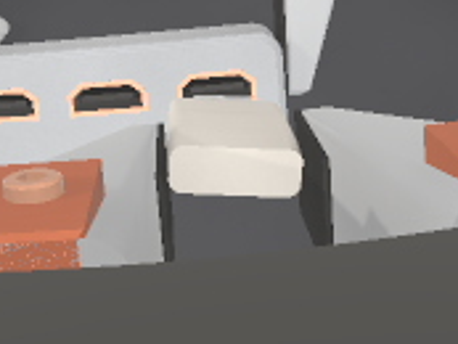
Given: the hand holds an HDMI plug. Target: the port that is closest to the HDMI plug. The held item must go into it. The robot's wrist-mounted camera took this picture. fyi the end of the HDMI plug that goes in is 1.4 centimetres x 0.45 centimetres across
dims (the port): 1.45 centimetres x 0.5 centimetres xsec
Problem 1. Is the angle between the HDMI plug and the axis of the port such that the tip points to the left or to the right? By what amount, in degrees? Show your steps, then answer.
Tip at (222, 107)
30 mm back along its center line: (232, 154)
If it were straight, that would be at (231, 154)
The difference has a component of 0.4 px to the right
At about 6.64 px/mm, that's 0.4 / 6.64 = 0.1 mm
Its back end leans asin(0.1 / 30) = 0° that way
Answer: 0 degrees
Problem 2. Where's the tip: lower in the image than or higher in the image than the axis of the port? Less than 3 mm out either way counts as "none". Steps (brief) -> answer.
Tip at (222, 107), port at (216, 88)
Gap along the axis ≈ 22.9 mm
Pushed straight in, it lands at (216, 81)
Its miss has a component of 7.2 px toward the top of the picture
Scale that way ≈ 4.67 px/mm
Offset = 7.2 / 4.67 = 1.5 mm
Answer: none
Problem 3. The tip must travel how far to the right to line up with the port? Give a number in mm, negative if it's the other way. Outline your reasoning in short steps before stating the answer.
Tip at (222, 107), port at (216, 88)
Gap along the axis ≈ 22.9 mm
Pushed straight in, it lands at (216, 81)
Its miss has a component of 0.1 px to the left
Scale that way ≈ 4.79 px/mm
Offset = 0.1 / 4.79 = 0.0 mm
Answer: 0.0
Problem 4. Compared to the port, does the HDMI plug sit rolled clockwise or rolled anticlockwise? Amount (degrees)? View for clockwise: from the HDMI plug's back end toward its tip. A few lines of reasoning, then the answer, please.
Across its tip, its midline runs from (183, 105) to (260, 109)
Matched to the port, that would run from (184, 111) to (260, 103)
So it's rolled about 8° clockwise
Answer: Clockwise, 8 degrees
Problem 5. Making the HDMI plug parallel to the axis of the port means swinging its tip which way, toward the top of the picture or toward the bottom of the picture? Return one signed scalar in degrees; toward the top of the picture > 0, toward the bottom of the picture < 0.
0
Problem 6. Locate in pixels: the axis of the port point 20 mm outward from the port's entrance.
(221, 111)
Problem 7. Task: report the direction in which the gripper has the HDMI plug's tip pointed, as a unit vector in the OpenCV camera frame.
[0.00, -0.07, 1.00]
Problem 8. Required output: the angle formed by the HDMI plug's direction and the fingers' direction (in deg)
1 degree
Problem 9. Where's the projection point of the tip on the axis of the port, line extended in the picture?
(222, 115)
